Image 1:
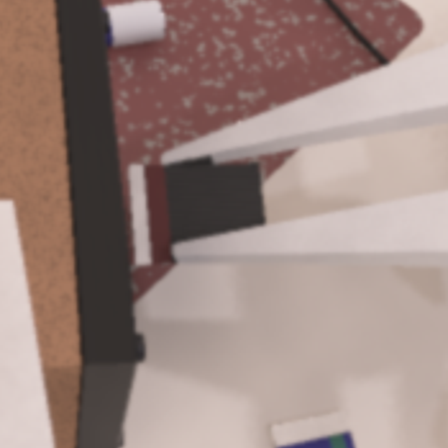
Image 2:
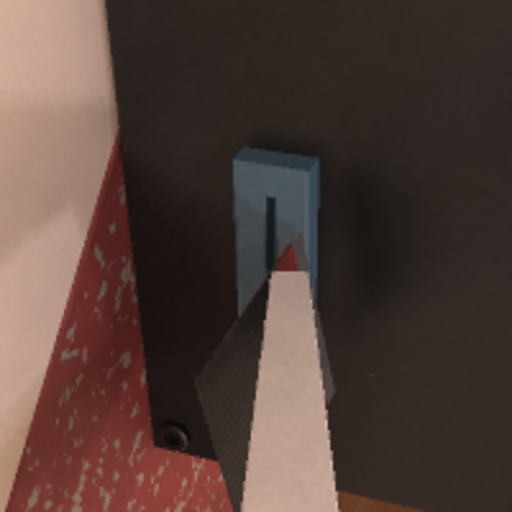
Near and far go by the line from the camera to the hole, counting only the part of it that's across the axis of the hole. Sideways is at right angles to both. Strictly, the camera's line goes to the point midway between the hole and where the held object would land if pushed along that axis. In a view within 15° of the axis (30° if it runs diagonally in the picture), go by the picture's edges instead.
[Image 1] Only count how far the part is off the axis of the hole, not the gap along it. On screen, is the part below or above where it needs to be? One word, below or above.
above
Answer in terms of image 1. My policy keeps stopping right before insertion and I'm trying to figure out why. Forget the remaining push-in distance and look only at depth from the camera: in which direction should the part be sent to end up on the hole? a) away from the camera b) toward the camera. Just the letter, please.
a
